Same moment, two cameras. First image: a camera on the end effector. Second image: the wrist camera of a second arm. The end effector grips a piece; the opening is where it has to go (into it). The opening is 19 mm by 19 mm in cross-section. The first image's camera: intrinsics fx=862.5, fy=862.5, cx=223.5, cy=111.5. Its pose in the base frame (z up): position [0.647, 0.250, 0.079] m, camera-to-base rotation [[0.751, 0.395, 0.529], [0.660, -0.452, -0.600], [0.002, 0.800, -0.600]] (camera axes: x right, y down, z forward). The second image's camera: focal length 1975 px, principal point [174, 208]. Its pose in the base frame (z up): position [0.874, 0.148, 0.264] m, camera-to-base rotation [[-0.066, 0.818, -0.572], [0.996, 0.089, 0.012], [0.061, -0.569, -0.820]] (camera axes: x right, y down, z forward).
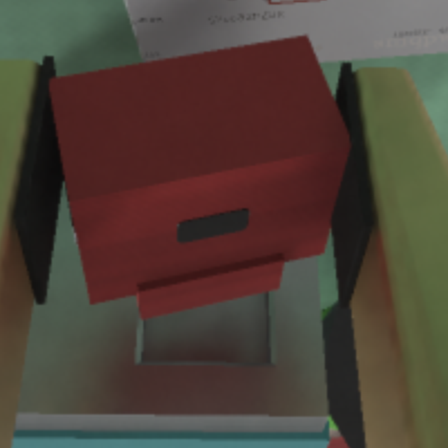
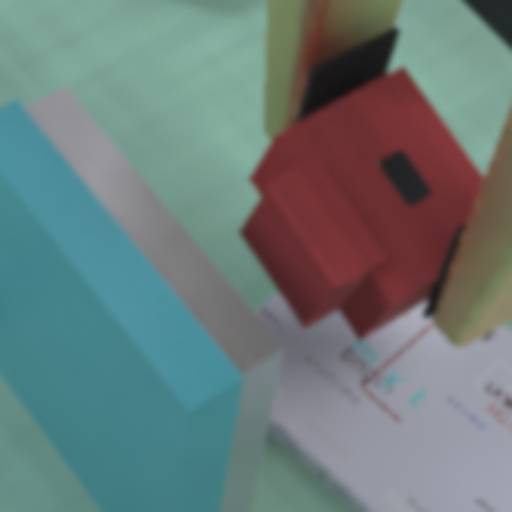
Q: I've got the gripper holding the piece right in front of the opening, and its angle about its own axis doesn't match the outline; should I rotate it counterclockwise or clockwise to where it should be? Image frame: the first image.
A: Rotate it 14° clockwise.
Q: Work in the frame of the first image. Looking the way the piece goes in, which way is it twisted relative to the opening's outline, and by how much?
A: Counterclockwise, 14°
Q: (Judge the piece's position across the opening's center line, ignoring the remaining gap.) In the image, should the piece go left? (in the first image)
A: No
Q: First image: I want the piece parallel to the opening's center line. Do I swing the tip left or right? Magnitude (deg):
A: 0°
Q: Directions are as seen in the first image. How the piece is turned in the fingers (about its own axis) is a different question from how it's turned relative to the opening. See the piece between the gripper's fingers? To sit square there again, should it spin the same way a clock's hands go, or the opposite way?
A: It should spin the same way as a clock's hands, by 14°.
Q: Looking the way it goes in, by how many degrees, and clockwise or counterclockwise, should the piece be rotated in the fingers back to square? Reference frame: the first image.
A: It should be rotated 14° clockwise back to square.
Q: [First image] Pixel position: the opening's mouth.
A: [207, 299]
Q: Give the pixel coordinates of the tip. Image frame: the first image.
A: [194, 245]
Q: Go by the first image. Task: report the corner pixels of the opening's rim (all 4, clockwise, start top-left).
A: [147, 242], [267, 244], [271, 360], [140, 359]
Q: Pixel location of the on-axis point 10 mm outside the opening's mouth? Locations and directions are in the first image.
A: [208, 269]
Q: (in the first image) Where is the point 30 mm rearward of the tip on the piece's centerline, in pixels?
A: [197, 114]
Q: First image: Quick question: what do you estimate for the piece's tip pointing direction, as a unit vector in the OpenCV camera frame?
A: [-0.04, 0.60, 0.80]
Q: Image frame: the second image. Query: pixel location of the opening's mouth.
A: [198, 323]
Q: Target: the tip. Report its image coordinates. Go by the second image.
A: [284, 258]
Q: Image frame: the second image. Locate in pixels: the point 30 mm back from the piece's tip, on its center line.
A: [441, 168]
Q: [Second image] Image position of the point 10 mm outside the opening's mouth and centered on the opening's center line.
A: [254, 291]
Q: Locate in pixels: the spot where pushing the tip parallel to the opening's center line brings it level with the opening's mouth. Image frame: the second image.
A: [190, 313]
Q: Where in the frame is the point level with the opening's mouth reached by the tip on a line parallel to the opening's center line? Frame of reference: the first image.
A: [193, 299]
